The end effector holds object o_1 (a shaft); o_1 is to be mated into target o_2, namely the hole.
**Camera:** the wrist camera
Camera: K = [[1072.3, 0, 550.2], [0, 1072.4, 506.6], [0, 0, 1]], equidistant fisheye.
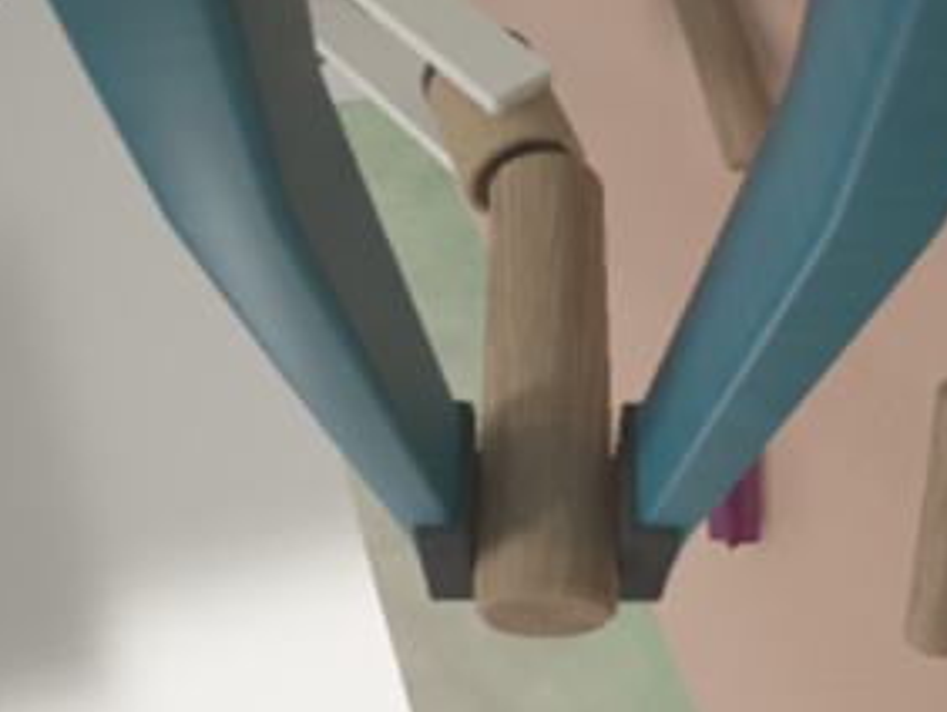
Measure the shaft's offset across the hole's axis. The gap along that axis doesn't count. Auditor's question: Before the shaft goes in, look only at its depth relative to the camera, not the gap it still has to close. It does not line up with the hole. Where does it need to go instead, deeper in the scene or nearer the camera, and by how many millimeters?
Deeper in the scene, 9 mm
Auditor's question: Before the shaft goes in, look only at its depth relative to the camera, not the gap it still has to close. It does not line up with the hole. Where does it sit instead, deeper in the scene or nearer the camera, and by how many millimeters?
Nearer the camera, 9 mm
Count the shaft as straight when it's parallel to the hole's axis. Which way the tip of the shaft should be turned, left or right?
It should be turned to the left.
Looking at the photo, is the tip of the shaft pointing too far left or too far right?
It's pointing too far right.
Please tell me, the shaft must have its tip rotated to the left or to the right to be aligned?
To the left.
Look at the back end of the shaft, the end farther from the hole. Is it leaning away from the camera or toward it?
Toward it
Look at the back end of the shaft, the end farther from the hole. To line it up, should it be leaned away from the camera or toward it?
Away
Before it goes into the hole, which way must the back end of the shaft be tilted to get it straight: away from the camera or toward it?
The back end must be tilted 7° away from the camera.
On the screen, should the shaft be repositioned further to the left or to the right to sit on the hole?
It should be repositioned further to the left.
